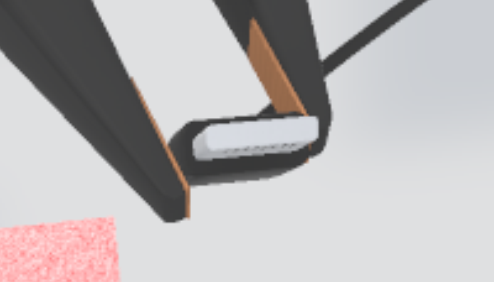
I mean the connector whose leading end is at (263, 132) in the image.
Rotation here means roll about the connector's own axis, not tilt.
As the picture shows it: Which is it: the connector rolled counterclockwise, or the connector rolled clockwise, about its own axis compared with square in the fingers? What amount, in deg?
18° clockwise
